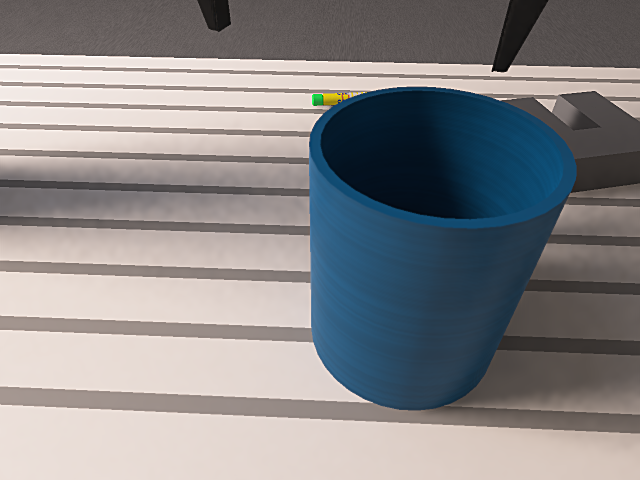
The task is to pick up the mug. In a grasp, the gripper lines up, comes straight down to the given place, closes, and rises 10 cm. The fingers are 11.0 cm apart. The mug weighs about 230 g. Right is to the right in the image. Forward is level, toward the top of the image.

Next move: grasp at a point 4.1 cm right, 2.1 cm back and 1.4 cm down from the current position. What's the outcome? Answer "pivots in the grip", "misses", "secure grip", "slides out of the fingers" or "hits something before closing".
slides out of the fingers
